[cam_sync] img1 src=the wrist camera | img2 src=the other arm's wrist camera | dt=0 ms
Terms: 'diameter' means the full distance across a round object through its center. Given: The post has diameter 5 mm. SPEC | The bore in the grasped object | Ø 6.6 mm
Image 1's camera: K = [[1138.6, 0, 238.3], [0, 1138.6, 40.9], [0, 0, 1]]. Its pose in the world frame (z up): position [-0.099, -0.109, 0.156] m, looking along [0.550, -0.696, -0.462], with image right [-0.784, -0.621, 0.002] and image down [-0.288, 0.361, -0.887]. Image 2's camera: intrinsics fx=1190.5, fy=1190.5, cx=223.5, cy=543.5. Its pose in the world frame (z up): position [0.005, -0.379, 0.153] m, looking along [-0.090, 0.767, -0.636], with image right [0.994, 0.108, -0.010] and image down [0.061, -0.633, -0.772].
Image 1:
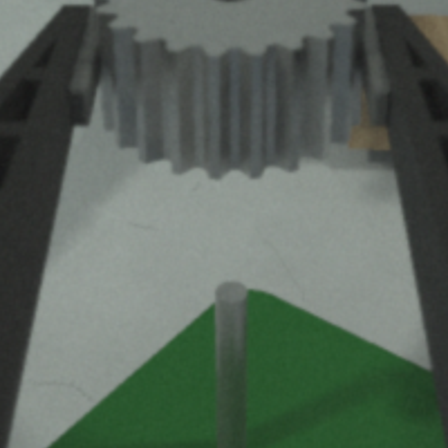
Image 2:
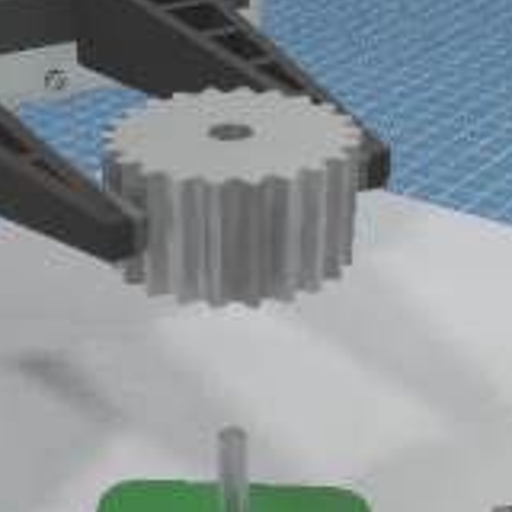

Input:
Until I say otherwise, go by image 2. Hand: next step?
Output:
It's lined up and straight, so guide it straight on.
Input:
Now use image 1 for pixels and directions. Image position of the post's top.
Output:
(231, 291)
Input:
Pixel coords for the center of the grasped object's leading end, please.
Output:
(231, 106)
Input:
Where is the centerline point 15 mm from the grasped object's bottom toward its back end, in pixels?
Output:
(230, 10)
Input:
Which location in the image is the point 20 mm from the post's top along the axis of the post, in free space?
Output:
(231, 183)
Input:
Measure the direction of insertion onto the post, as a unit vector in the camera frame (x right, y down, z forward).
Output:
[0.00, 0.89, 0.46]
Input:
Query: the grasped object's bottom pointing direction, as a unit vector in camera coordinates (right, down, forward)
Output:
[0.00, 0.89, 0.46]
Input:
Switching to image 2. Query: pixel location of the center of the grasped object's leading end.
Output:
(231, 250)
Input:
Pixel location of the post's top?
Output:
(232, 435)
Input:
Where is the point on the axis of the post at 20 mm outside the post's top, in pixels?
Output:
(231, 328)
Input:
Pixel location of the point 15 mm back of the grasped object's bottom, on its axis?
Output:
(230, 151)
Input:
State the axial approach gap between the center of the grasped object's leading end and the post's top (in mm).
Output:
33.1 mm
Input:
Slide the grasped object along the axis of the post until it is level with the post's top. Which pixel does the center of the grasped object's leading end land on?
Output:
(232, 435)
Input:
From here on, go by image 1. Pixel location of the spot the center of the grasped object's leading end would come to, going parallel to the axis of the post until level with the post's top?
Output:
(231, 291)
